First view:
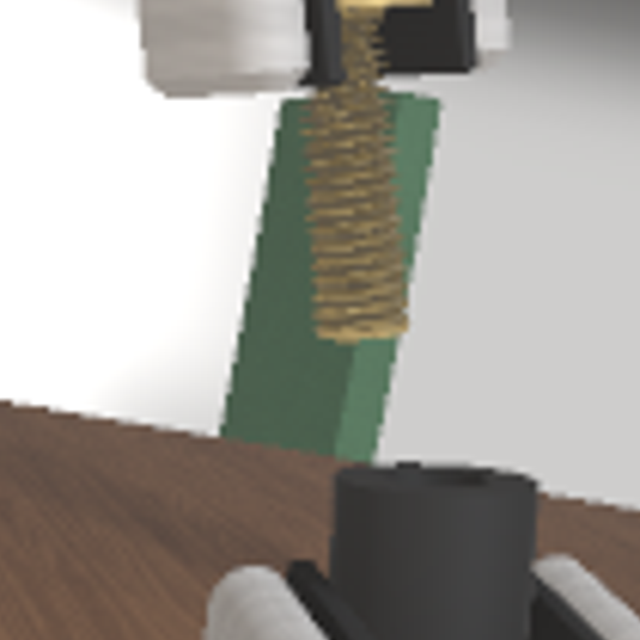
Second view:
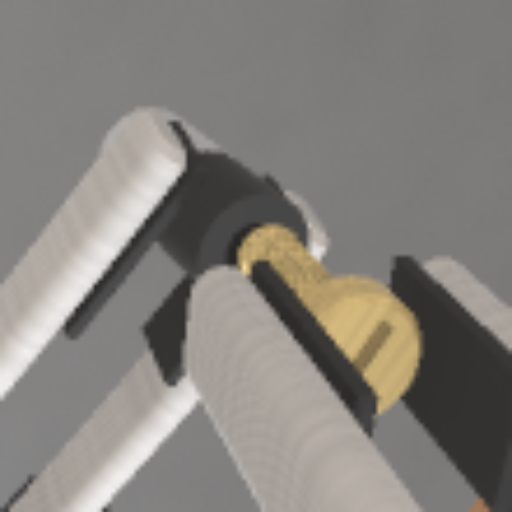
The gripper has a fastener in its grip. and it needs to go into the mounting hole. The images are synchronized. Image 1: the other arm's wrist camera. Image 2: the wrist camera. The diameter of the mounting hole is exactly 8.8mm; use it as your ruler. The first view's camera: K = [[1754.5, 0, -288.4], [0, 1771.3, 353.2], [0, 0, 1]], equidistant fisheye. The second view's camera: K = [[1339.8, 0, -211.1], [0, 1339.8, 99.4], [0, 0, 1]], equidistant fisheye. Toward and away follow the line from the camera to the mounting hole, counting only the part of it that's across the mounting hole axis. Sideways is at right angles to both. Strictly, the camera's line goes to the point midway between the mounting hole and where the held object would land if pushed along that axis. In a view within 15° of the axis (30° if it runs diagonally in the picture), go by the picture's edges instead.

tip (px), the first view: (362, 332)
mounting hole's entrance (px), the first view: (436, 478)
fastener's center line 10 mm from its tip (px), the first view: (353, 204)
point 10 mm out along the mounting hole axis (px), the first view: (442, 350)
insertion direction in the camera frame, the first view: [0.00, 1.00, 0.08]
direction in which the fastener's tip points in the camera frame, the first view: [0.12, 0.98, 0.14]
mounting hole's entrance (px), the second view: (254, 253)
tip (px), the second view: (268, 253)
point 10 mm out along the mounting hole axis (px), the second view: (288, 282)
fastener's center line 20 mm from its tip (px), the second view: (324, 321)
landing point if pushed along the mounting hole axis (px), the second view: (230, 221)
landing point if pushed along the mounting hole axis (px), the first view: (357, 475)
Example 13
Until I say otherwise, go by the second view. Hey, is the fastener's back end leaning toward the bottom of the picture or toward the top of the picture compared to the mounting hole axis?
down
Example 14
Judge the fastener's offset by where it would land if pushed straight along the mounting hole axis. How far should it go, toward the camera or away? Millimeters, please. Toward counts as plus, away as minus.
-6.4 mm
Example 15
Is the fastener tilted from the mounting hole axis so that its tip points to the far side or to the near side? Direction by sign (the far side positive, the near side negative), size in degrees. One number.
6
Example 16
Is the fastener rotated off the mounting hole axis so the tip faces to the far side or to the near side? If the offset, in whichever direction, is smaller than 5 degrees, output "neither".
far side
